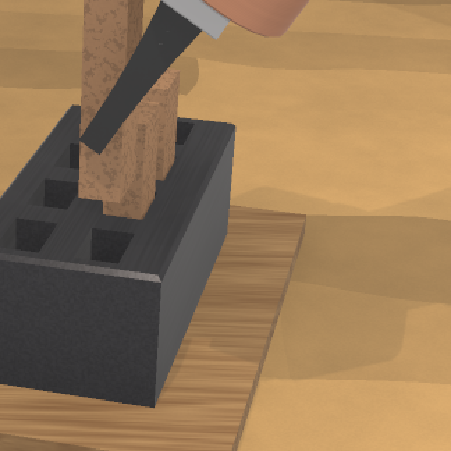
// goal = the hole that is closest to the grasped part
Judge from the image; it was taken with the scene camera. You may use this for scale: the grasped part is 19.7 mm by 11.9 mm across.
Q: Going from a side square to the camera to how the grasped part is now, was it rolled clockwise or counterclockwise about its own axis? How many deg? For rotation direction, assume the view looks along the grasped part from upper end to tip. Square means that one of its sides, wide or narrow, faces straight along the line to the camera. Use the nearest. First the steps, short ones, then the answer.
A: Across its tip, its midline runs from (87, 184) to (127, 189)
Square to the camera, that would run from (86, 186) to (128, 187)
So it's rolled about 13° clockwise
Final answer: 13° clockwise

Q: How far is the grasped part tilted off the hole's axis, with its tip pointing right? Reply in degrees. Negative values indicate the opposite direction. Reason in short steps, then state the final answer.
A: Tip at (107, 186)
50 mm back along its center line: (113, 15)
If it were straight, that would be at (113, 15)
The difference has a component of 0.3 px right
At about 3.71 px/mm, that's 0.3 / 3.71 = 0.1 mm
Its upper end leans asin(0.1 / 50) = 0° that way
Final answer: 0

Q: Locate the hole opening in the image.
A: (104, 245)

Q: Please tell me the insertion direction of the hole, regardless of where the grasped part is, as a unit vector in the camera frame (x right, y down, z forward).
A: [-0.03, 0.86, 0.51]

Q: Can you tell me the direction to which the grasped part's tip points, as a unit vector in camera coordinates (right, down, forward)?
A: [-0.03, 0.86, 0.52]

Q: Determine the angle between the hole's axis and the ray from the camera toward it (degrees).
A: 64

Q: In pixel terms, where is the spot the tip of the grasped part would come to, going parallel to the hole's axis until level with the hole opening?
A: (105, 245)
